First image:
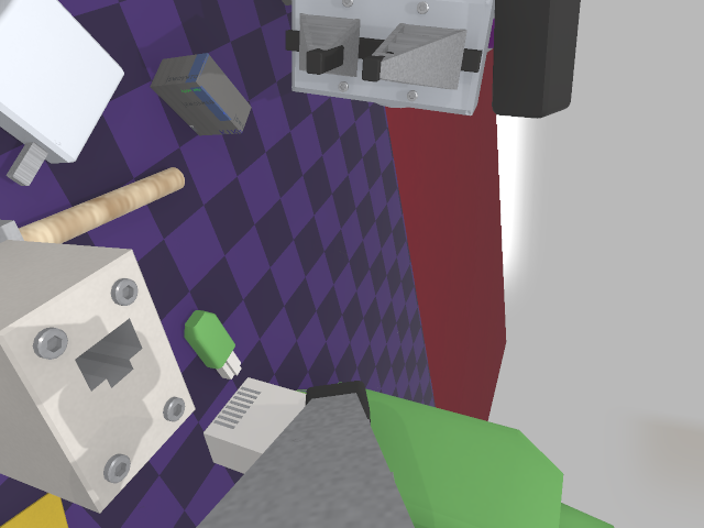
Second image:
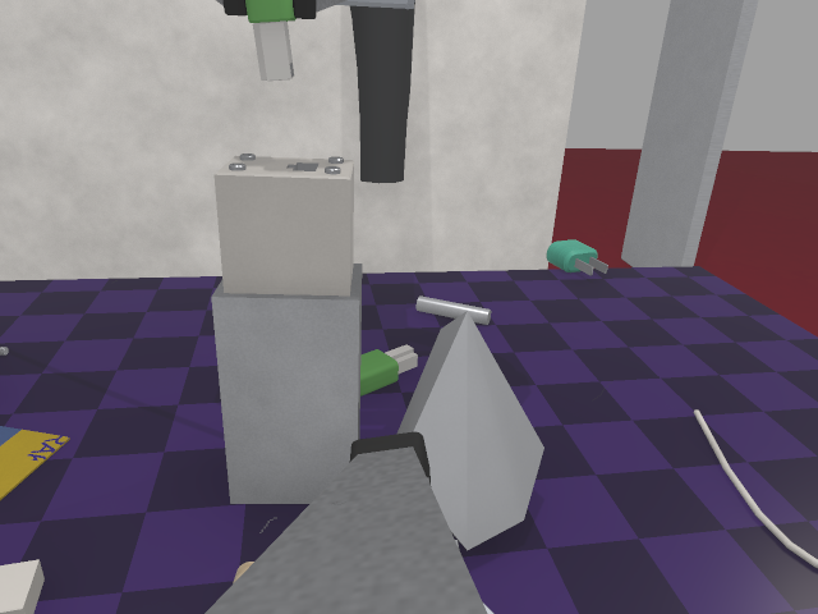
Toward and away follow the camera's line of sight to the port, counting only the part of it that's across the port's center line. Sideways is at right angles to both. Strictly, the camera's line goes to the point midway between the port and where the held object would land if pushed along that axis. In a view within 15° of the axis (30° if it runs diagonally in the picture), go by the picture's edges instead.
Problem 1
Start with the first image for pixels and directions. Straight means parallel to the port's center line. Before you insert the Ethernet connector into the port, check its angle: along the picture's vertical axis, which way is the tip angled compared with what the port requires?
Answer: Up
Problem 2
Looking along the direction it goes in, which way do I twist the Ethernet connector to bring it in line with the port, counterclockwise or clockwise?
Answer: Twist it 2° clockwise.
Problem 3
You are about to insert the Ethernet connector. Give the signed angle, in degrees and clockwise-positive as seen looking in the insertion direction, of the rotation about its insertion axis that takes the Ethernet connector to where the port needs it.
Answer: +2°
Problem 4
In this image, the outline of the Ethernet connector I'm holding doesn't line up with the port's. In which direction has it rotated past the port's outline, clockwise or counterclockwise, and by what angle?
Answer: Counterclockwise, 2°.
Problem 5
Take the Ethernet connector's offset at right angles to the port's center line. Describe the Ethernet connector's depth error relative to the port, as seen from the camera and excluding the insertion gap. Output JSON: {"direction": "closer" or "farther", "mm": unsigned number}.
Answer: {"direction": "farther", "mm": 4.0}
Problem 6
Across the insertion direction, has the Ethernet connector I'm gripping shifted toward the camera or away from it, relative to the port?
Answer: It has shifted away from the camera.
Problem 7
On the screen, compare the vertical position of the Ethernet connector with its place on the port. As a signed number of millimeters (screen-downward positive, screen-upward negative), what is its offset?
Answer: +5.7 mm
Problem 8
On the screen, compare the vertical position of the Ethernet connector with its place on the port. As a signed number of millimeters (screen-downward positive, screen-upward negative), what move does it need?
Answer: -5.7 mm
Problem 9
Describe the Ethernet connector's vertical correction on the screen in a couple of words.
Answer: Move it up
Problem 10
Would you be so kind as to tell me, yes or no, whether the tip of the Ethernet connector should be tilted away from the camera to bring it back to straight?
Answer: Yes
